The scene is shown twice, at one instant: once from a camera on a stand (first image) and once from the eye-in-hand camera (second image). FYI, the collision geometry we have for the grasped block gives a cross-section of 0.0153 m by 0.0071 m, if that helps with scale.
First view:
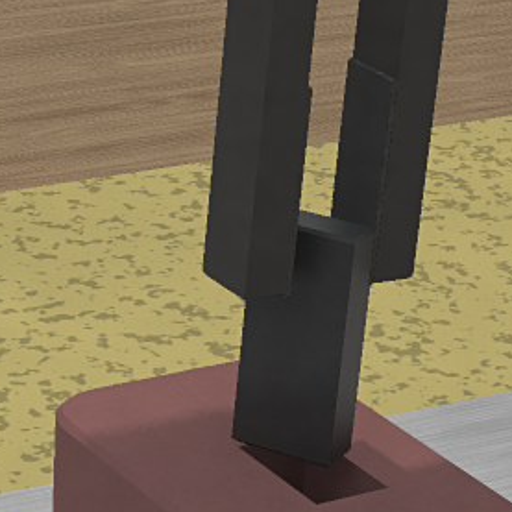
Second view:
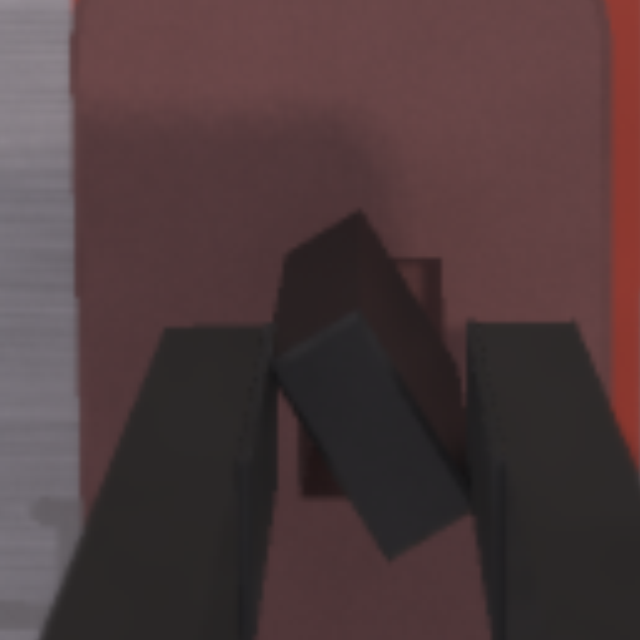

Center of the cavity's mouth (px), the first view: [312, 466]
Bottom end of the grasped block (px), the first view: [290, 447]
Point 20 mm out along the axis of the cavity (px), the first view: [322, 334]
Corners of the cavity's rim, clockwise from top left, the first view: [237, 446], [308, 431], [388, 487], [316, 504]
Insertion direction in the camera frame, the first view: [-0.07, 0.91, 0.42]
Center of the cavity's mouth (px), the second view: [370, 378]
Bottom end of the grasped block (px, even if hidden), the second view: [372, 308]
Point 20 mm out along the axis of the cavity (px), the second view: [358, 457]
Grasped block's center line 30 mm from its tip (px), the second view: [373, 421]
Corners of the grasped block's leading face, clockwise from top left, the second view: [294, 254], [358, 216], [449, 362], [385, 400]
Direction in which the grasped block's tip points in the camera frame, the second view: [-0.02, -0.10, 1.00]
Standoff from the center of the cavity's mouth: 0.4 mm
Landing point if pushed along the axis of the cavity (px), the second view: [372, 307]
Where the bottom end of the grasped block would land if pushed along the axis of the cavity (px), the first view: [290, 449]
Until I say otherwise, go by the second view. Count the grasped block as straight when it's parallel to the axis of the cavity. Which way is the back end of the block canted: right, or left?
It's canted right.
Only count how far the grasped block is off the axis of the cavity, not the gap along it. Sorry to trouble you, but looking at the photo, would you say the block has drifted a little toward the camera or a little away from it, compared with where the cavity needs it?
toward
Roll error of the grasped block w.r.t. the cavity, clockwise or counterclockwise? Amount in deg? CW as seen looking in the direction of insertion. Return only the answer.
Counterclockwise, 30.7 degrees
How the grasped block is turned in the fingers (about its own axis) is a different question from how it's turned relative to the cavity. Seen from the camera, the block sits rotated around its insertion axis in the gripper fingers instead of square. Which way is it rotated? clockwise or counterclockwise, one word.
counterclockwise
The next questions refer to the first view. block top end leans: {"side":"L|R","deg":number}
{"side":"R","deg":2.1}
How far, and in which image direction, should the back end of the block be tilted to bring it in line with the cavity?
2.1° to the left
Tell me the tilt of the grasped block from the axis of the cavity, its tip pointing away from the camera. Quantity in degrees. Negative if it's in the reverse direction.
-1.4
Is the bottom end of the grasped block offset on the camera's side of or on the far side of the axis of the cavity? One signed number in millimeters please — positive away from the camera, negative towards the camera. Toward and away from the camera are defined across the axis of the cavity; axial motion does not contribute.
+5.0
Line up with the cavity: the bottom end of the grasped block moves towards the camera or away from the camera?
Towards
